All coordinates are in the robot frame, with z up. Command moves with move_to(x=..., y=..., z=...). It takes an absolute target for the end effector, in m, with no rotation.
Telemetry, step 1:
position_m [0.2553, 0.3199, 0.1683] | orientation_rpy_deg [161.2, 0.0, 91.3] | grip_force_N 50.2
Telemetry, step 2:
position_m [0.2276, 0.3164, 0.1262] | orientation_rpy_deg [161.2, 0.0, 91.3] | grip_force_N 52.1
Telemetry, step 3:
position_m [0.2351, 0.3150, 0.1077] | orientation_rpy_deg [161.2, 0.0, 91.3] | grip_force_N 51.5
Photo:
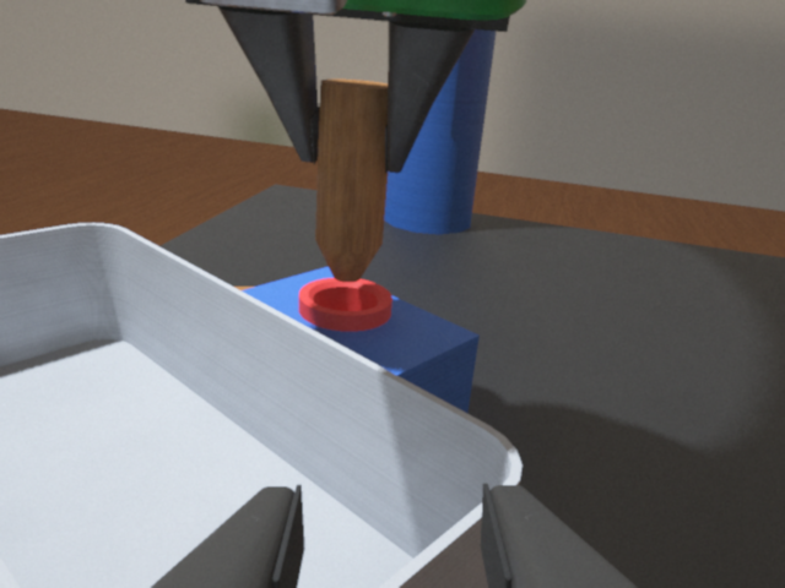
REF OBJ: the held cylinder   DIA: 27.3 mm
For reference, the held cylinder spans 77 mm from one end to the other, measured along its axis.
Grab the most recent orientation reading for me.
[161.2, 0.0, 91.3]
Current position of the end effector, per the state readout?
[0.2351, 0.3150, 0.1077]
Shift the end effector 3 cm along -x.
move_to(x=0.2051, y=0.3150, z=0.1077)
